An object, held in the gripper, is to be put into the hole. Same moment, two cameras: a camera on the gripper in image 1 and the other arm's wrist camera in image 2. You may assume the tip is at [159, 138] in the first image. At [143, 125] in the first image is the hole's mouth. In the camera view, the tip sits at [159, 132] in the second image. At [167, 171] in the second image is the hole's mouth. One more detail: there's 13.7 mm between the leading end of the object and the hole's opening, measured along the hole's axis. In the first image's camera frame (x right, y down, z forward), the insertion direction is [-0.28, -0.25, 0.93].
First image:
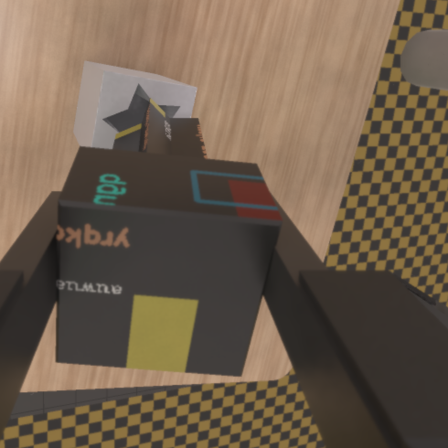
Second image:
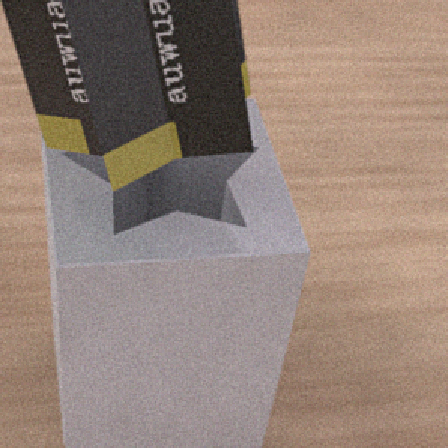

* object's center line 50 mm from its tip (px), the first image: [159, 187]
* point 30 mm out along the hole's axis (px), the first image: [159, 138]
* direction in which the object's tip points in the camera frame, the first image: [0.00, -0.41, 0.91]
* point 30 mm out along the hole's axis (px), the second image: [177, 39]
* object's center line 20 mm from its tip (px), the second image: [136, 27]
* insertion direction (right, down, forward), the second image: [-0.15, 0.65, 0.74]
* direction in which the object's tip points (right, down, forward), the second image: [0.12, 0.78, 0.61]
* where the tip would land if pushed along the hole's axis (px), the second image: [156, 189]
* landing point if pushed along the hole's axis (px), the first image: [152, 132]
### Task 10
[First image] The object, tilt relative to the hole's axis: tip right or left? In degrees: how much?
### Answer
right, 16°
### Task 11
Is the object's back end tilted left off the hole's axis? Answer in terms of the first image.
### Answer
yes
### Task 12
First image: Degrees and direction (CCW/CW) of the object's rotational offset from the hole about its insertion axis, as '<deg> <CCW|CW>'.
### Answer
7 CCW
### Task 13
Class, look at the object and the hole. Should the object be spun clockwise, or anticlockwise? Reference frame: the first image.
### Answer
clockwise
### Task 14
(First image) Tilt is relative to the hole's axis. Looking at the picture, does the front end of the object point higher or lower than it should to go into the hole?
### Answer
higher
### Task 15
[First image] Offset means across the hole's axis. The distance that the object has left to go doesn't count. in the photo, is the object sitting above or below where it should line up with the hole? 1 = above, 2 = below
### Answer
2
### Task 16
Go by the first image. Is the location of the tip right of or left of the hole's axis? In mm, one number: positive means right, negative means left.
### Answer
+5
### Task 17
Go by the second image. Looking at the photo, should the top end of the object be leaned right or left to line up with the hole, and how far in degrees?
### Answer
Right, 15°
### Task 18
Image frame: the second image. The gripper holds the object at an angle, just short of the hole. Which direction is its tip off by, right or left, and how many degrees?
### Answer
Right, 15 degrees
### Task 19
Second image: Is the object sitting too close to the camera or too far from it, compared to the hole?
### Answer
Too close
